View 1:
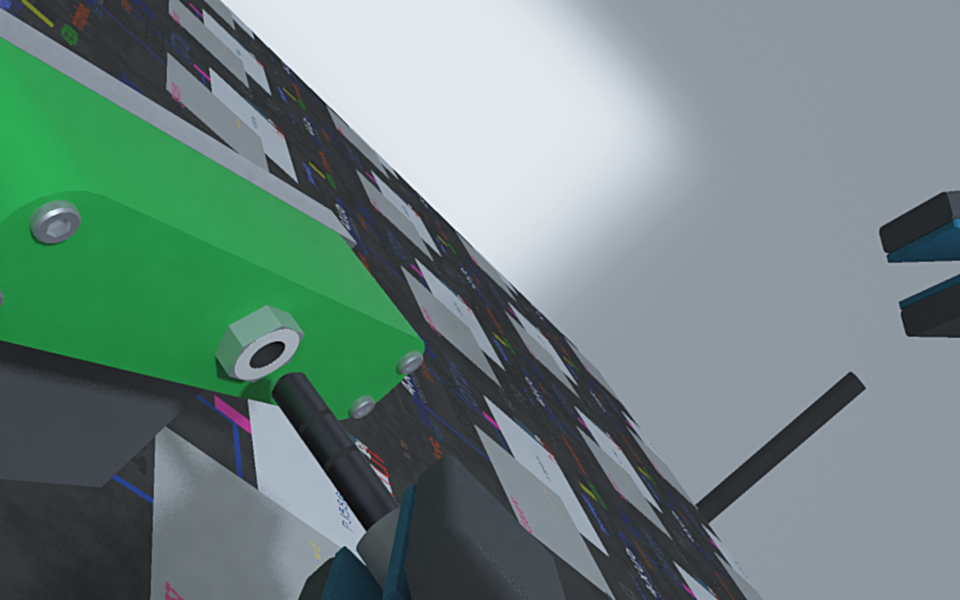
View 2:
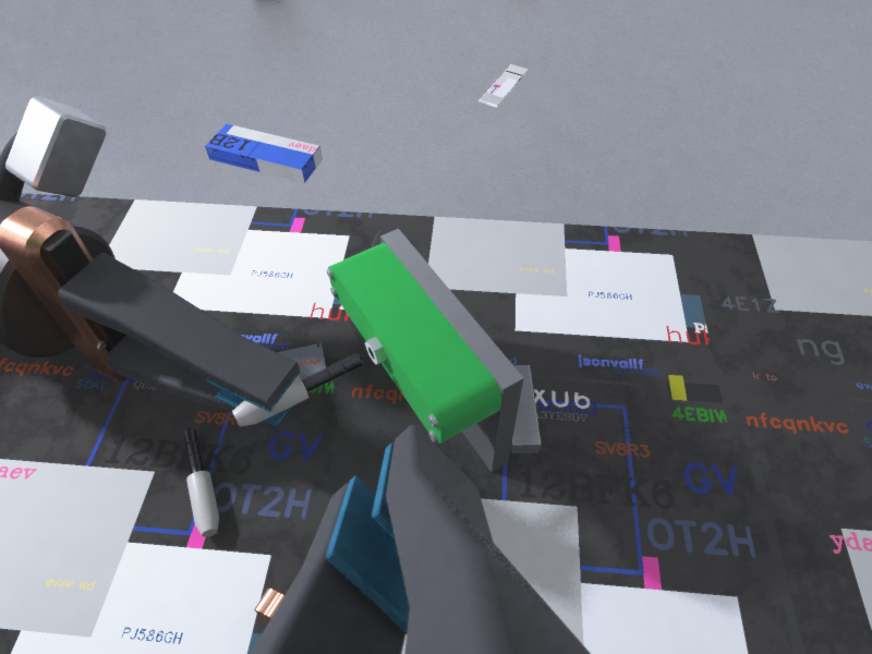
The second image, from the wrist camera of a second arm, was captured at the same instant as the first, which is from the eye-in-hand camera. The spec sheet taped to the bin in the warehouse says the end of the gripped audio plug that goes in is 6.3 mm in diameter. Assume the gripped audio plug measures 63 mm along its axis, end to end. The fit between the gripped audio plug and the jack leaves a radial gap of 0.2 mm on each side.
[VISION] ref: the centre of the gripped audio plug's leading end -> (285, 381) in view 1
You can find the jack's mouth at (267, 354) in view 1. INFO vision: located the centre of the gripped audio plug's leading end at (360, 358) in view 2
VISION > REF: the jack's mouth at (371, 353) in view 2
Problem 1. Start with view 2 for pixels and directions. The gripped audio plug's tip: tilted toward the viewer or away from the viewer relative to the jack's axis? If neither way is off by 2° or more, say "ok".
ok
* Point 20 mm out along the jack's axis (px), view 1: (331, 447)
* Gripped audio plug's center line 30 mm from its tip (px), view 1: (389, 527)
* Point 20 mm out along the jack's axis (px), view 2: (333, 371)
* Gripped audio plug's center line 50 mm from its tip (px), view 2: (262, 406)
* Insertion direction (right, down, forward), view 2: [0.85, -0.42, 0.32]
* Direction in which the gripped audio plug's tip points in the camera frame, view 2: [0.85, -0.41, 0.33]
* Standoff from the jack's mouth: 6 mm
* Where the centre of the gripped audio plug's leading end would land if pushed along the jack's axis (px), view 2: (371, 353)
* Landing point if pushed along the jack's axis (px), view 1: (267, 354)
